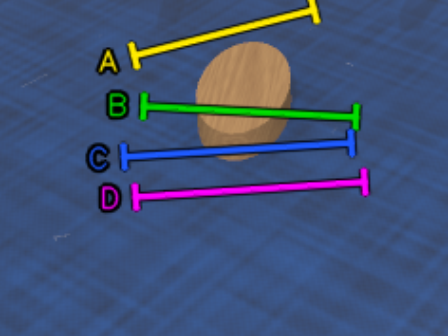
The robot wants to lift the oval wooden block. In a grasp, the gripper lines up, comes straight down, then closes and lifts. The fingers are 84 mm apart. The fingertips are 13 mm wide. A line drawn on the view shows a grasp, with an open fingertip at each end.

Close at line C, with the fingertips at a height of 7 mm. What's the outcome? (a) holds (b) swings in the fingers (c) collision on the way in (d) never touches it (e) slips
e
